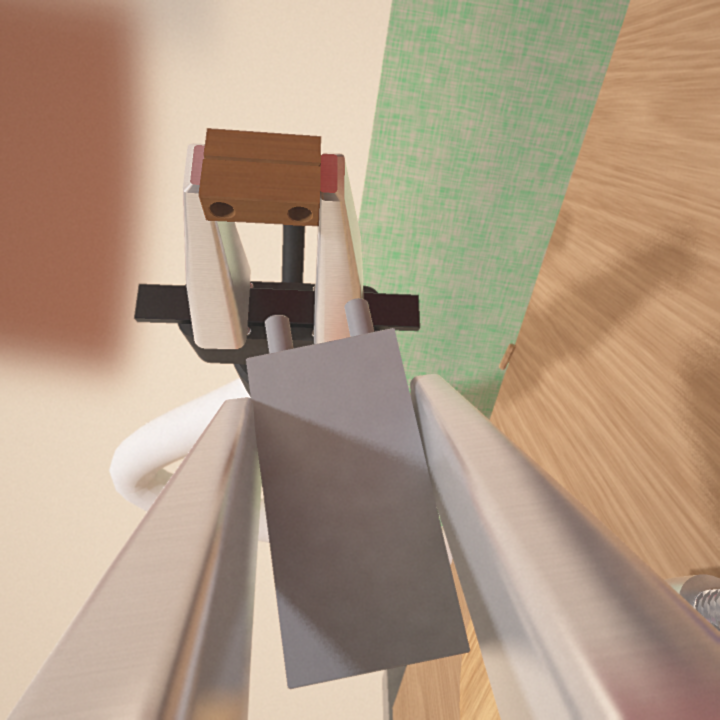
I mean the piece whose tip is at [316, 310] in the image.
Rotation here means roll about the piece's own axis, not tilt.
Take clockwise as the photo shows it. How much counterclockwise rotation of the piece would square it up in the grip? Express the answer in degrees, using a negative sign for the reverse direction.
-5
